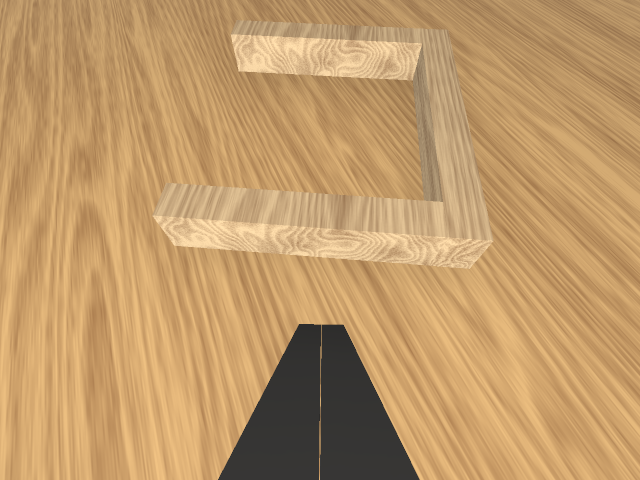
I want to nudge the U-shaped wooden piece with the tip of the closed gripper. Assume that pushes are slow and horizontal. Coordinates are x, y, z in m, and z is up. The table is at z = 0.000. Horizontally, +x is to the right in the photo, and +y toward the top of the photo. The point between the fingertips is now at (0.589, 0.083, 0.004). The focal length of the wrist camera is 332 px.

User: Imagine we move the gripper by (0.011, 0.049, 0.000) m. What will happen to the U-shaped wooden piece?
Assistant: It slides along with almost no turn.
